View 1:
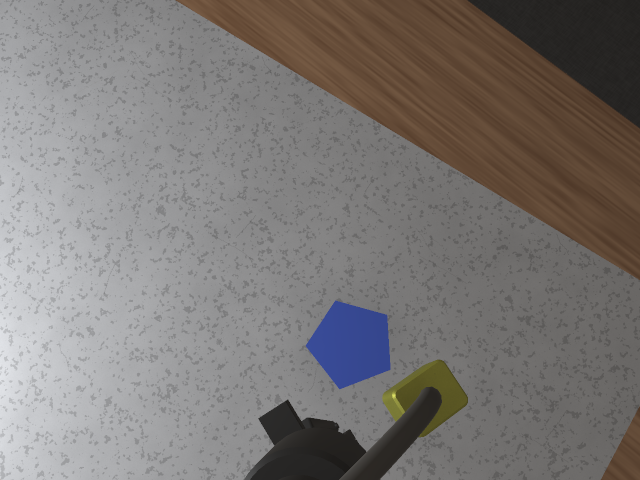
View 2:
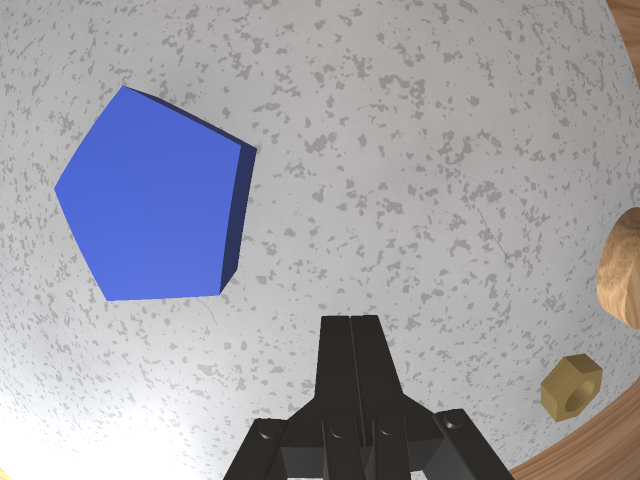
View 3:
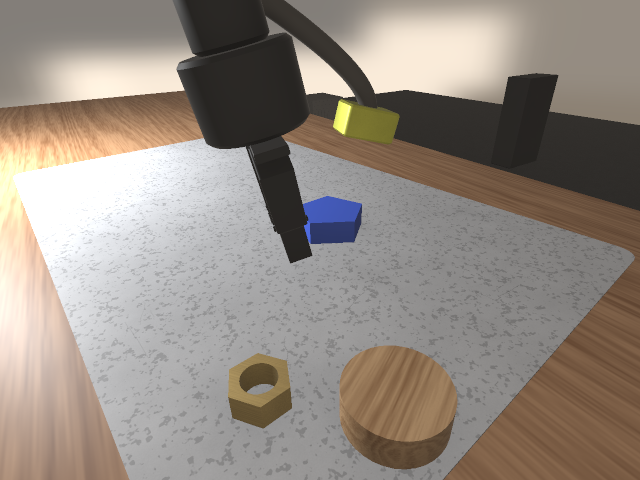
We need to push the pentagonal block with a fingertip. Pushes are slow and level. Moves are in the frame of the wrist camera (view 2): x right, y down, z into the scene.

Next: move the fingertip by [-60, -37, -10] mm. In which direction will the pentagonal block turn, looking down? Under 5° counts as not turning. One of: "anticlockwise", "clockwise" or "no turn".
clockwise
